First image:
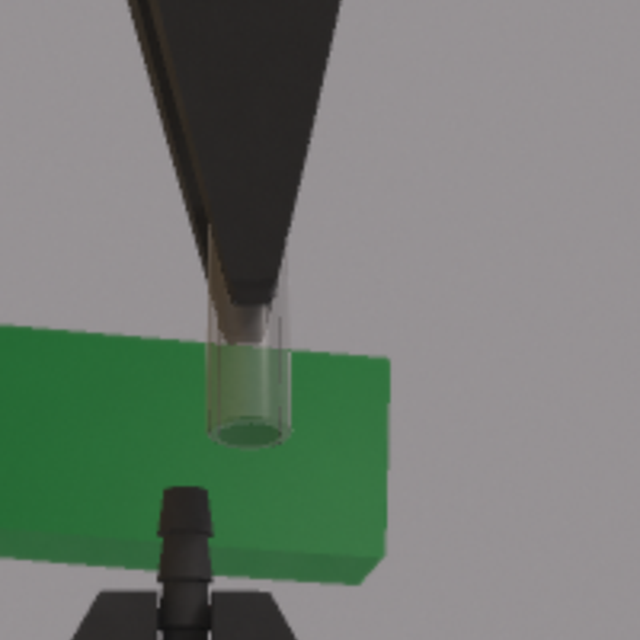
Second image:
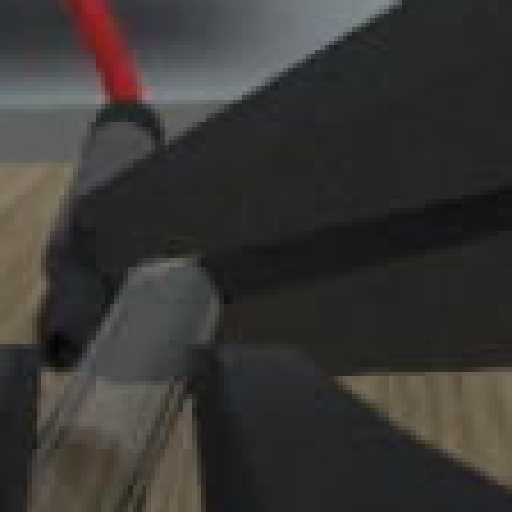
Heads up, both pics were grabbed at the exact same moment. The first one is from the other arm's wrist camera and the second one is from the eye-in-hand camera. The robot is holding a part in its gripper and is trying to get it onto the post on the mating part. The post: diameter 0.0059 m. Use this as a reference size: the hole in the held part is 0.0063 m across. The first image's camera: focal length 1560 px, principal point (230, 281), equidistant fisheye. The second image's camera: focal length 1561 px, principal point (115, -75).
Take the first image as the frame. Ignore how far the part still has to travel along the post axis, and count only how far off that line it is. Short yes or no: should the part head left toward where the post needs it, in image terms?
Yes
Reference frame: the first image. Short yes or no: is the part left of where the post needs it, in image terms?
No
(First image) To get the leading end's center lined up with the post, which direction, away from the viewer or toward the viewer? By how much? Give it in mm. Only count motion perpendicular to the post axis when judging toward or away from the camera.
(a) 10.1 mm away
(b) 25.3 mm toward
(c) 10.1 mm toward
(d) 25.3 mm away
a
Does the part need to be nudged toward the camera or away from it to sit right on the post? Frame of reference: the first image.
Away from it
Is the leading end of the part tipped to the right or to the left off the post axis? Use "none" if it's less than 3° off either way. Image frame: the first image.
none
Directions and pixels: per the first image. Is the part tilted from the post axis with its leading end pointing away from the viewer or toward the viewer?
Toward
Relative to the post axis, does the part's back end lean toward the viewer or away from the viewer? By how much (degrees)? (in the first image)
Away, 6.8°
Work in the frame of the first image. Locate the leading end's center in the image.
(249, 435)
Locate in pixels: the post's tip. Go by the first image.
(185, 490)
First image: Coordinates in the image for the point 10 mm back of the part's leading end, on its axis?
(248, 343)
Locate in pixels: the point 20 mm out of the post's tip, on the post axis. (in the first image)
(187, 310)
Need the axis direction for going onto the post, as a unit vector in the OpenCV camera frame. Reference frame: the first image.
[0.00, 0.94, -0.35]
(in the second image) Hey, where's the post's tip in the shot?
(58, 349)
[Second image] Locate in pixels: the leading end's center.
(170, 302)
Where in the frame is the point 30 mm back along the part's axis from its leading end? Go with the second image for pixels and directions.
(89, 473)
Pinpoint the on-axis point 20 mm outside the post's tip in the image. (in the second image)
(23, 459)
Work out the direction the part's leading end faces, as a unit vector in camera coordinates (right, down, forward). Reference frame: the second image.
[0.22, -0.15, 0.96]
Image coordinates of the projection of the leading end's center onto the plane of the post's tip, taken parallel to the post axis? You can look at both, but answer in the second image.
(173, 287)
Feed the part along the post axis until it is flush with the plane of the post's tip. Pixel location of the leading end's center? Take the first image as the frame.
(249, 468)
